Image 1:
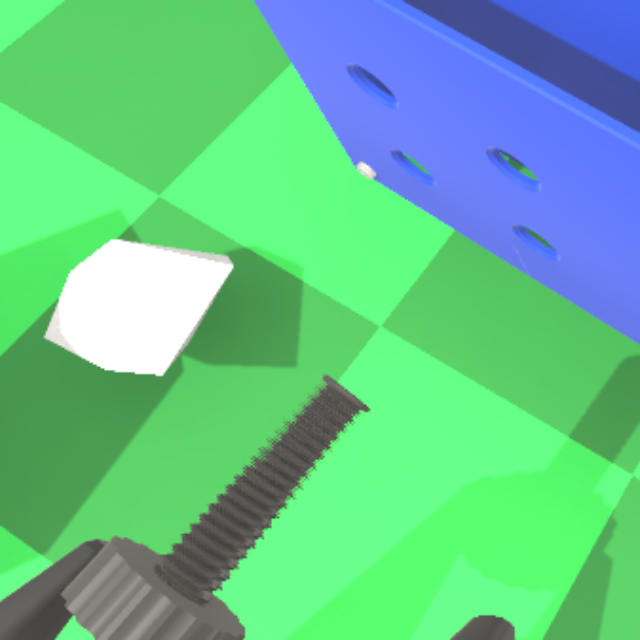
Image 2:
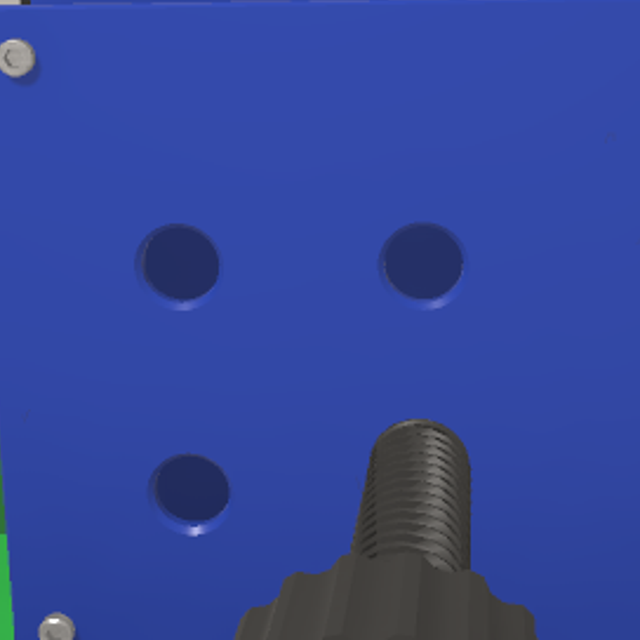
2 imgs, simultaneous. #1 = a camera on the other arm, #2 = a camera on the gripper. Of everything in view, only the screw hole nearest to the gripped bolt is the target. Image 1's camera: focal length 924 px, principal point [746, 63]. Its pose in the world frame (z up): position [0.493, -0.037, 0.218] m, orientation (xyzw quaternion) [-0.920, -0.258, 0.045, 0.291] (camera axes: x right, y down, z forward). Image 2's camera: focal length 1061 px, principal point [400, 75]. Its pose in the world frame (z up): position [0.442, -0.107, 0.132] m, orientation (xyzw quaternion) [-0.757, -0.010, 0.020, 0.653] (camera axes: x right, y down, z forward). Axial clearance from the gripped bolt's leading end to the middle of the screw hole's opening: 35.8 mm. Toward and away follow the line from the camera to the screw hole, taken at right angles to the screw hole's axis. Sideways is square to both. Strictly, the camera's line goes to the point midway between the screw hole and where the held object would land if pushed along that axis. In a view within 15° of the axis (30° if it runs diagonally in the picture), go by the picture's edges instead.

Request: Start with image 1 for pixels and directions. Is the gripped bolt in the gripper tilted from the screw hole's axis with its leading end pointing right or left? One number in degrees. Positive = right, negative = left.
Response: 2
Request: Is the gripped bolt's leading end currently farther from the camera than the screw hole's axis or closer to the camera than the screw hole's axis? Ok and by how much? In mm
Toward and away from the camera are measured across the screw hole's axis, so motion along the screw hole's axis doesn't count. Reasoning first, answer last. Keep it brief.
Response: Image 1: leading end at [348, 391], screw hole at [513, 170]
Image 2: leading end at [420, 464], screw hole at [423, 266]
Let g be the gap along the axis, d the offset away from image 1's camera, and s the offset to the right in image 1
s ≈ 1.8 mm
In image 1 it looks 35.2 mm out along the axis: 0.96 g + 0.29 d = 35.2
In image 2 it looks 14.9 mm out along the axis: 0.32 g + 0.9 d + 0.31 s = 14.9
Solving: g = 35.7 mm, d = 3.2 mm
=> 3.2 mm farther
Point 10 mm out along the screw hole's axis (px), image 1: [469, 223]
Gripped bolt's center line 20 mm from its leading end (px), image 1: [224, 535]
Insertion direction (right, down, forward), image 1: [0.50, -0.70, 0.51]
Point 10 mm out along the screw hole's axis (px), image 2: [421, 298]
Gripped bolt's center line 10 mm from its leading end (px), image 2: [412, 539]
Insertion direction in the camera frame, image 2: [0.04, -0.15, 0.99]
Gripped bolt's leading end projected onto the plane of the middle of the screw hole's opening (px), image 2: [427, 299]
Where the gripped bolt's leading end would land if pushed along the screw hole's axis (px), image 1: [519, 182]
